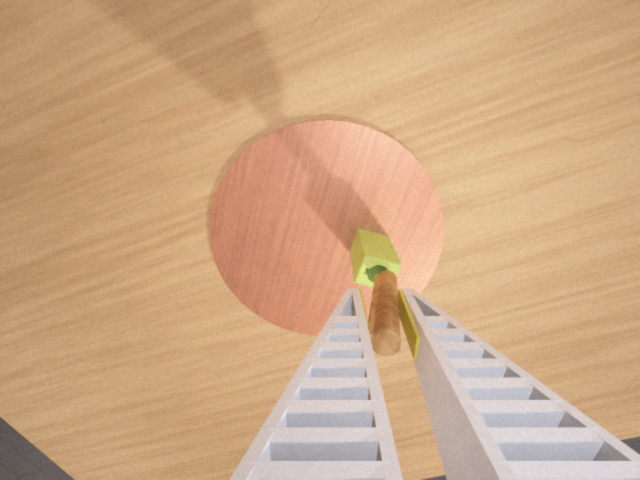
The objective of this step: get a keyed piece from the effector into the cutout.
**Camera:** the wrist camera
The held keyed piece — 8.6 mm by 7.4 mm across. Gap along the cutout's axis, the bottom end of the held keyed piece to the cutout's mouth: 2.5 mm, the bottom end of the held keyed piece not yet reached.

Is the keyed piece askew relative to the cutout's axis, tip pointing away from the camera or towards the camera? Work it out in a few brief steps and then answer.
If it were straight, the keyed piece would be seen about 33° from end-on
It's seen about 19° from end-on
Its back end leans 33 - 19 = 14° towards the camera, so its tip points away from the camera
Answer: Away
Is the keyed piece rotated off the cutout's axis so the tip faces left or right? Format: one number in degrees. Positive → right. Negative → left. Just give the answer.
+7
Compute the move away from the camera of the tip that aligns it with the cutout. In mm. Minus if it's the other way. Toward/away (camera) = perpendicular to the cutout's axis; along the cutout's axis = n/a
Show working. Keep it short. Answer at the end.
Tip at (387, 278), cutout at (377, 274)
Gap along the axis ≈ 2.5 mm
Pushed straight in, it lands at (386, 275)
Its miss has a component of 3.9 px away from the camera
Scale that way ≈ 2.15 px/mm
Offset = 3.9 / 2.15 = 1.8 mm
Answer: -1.8
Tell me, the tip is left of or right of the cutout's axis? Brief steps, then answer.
Tip at (387, 278), cutout at (377, 274)
Gap along the axis ≈ 2.5 mm
Pushed straight in, it lands at (386, 275)
Its miss has a component of 7.7 px right
Scale that way ≈ 2.53 px/mm
Offset = 7.7 / 2.53 = 3.0 mm
Answer: Right
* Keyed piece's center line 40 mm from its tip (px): (386, 325)
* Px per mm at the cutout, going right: 2.5
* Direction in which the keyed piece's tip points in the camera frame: [0.19, -0.24, 0.95]
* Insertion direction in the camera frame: [0.00, -0.44, 0.90]
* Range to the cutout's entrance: 13.0 cm
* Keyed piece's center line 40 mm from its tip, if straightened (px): (412, 352)
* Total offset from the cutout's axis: 3.5 mm
